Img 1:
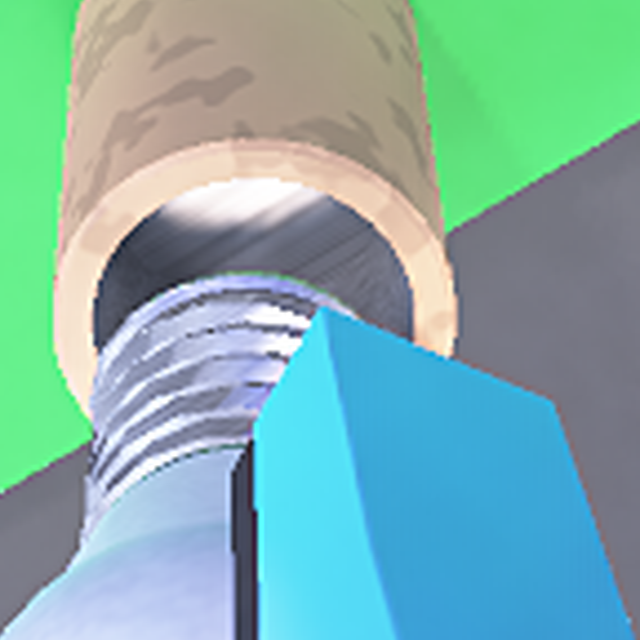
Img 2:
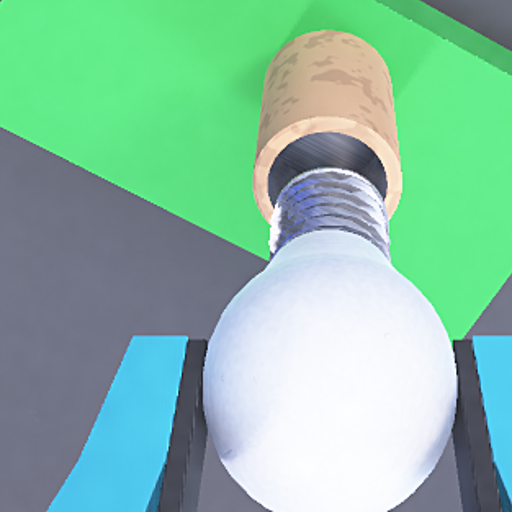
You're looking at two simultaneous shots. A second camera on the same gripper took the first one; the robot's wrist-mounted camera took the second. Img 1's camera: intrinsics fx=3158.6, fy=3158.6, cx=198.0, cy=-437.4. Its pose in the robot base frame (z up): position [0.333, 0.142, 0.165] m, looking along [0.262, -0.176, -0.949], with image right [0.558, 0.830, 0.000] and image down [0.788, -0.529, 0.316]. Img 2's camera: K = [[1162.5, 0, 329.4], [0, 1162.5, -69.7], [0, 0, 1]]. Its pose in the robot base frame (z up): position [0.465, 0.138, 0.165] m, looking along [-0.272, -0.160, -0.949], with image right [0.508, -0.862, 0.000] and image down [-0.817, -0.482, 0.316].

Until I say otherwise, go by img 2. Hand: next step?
It's lined up and straight, so slide it straight in.

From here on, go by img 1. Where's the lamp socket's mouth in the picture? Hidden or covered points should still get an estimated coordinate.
[254, 323]

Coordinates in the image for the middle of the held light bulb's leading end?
[245, 399]

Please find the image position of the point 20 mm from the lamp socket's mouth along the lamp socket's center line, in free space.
[262, 594]

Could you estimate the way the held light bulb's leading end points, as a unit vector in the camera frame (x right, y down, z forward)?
[0.00, -0.32, 0.95]

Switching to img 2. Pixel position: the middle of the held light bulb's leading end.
[329, 214]

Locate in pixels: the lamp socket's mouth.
[327, 185]

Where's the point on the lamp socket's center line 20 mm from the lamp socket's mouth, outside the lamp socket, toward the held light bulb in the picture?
[326, 282]

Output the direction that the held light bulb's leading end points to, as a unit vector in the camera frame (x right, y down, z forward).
[0.00, -0.32, 0.95]

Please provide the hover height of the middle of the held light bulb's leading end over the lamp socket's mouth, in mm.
6

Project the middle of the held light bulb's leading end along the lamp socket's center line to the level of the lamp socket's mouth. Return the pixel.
[329, 188]

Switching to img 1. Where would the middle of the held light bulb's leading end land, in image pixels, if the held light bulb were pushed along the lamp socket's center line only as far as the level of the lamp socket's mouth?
[243, 325]
